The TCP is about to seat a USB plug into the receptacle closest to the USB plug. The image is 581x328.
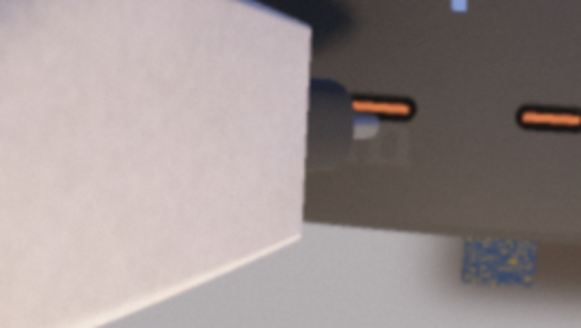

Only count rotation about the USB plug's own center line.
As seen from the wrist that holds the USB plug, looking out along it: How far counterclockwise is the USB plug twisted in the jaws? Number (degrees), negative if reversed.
0
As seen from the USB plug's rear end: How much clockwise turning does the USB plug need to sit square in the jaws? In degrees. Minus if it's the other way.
0
